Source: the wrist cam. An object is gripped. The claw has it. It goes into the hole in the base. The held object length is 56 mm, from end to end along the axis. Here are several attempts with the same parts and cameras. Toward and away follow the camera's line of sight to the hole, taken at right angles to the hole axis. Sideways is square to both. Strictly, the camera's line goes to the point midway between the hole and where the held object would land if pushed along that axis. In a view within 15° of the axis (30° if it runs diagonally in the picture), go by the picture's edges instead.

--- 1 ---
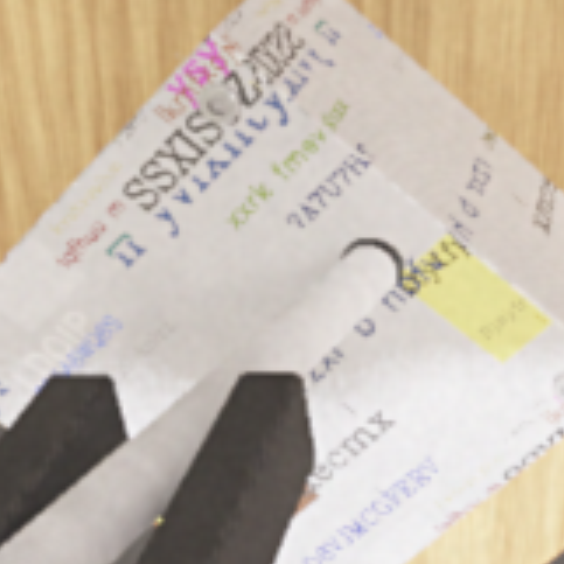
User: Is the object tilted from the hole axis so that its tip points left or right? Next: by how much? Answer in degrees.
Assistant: Right, 15 deg
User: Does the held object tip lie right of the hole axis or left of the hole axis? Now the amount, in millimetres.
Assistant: 0 mm
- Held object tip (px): [371, 271]

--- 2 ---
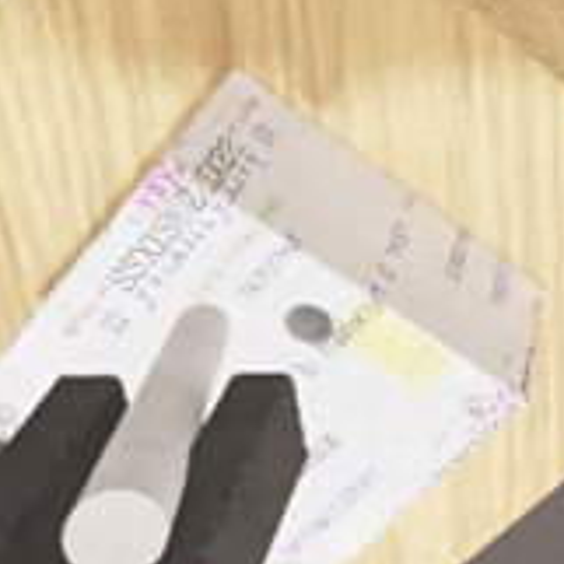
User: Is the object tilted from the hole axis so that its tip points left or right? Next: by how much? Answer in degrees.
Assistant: Left, 3 deg
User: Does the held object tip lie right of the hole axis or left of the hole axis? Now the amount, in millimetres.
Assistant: Left, 12 mm
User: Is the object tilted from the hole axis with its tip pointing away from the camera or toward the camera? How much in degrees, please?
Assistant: Away, 28 deg
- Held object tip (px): [202, 329]

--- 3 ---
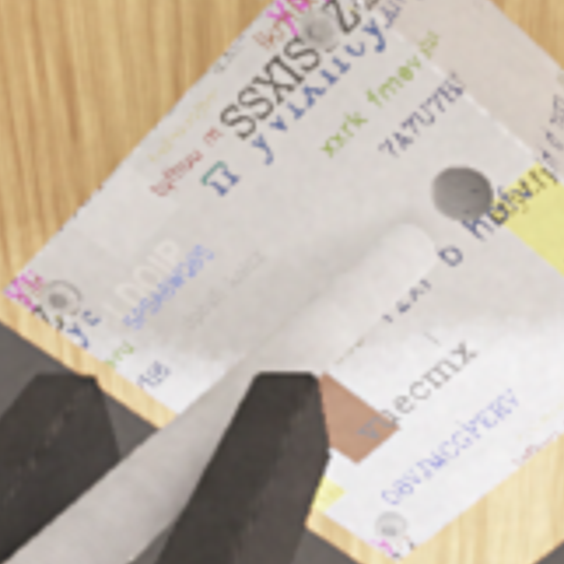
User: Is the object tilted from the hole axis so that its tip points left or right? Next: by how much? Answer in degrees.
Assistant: Right, 19 deg
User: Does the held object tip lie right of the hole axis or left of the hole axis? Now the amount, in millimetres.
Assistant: Left, 3 mm
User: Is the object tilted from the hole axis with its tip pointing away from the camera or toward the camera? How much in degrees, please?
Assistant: Toward, 9 deg
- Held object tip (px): [412, 248]

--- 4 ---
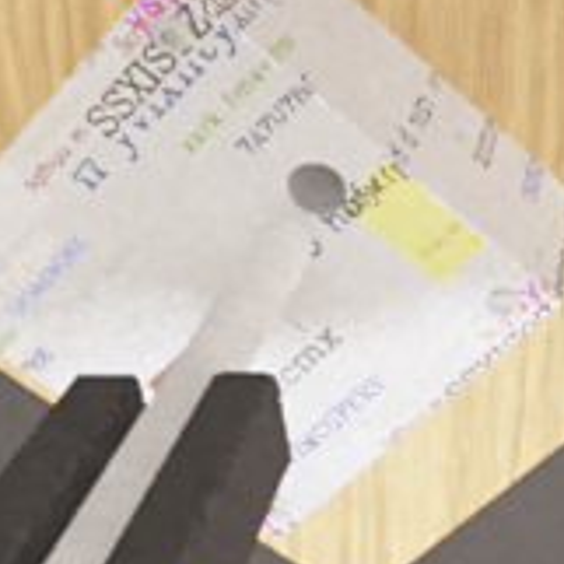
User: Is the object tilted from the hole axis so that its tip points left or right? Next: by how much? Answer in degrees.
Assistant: 0 deg
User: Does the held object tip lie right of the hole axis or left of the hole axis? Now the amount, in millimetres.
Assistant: 0 mm
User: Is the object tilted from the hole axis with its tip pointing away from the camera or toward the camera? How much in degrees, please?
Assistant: 0 deg
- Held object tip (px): [285, 243]

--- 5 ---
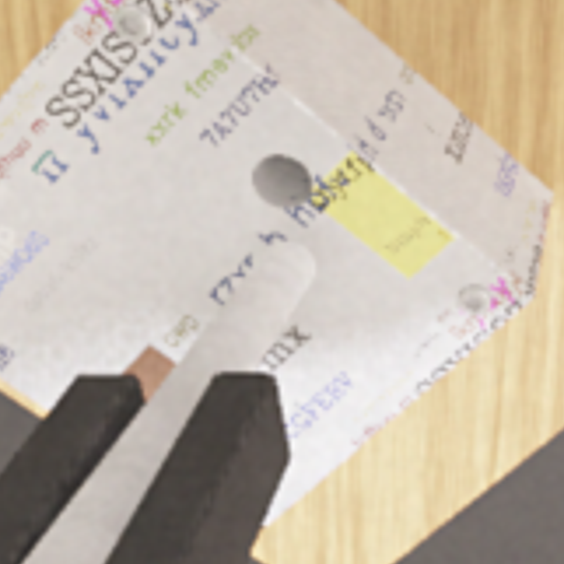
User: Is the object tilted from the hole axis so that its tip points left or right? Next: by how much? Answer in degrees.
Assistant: Right, 3 deg
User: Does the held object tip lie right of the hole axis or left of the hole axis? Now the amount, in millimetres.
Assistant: Right, 6 mm
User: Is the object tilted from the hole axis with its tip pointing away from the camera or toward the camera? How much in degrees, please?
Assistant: Away, 4 deg
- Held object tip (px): [288, 265]

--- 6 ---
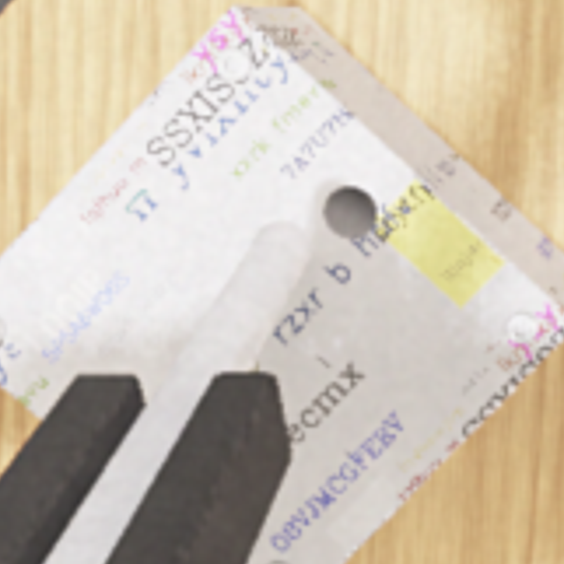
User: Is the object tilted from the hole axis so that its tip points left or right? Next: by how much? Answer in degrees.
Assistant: Right, 1 deg
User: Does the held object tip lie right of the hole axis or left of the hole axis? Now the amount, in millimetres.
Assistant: Left, 1 mm
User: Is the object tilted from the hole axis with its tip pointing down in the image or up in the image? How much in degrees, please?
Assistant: Up, 19 deg
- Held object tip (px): [285, 243]

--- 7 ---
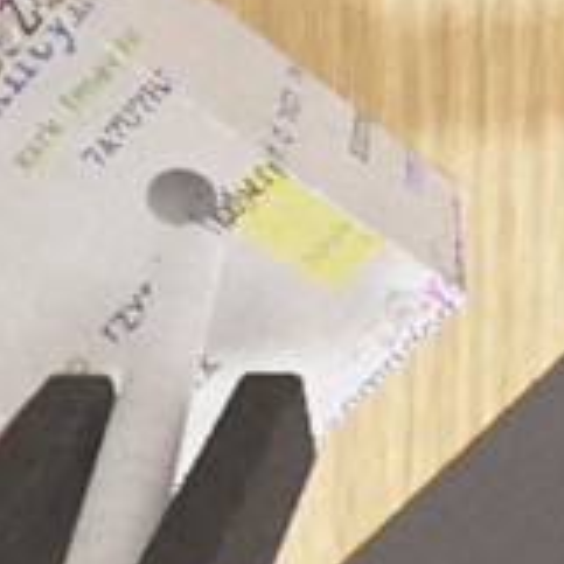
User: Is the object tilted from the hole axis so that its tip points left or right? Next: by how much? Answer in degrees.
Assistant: Left, 2 deg
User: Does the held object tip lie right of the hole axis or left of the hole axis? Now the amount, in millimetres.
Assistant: Right, 3 mm
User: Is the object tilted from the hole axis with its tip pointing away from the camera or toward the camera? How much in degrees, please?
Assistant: Away, 2 deg
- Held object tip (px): [194, 248]

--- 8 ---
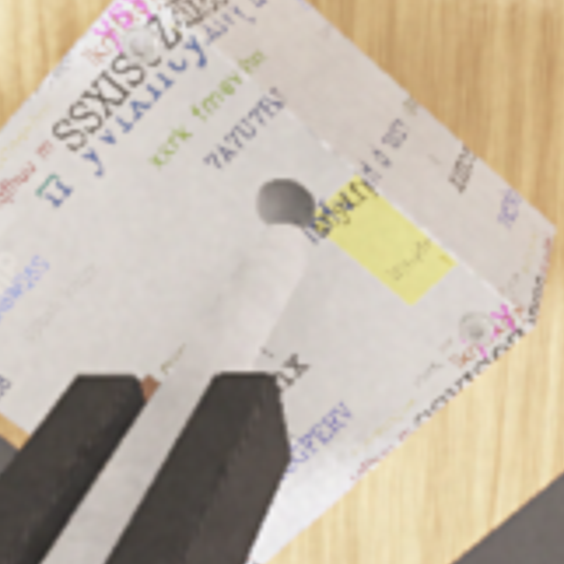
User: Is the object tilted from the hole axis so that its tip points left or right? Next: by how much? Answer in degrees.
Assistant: Left, 2 deg
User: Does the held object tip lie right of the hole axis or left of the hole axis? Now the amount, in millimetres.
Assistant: Right, 3 mm
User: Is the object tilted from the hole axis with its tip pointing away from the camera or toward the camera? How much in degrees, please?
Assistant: Toward, 3 deg
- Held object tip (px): [284, 247]
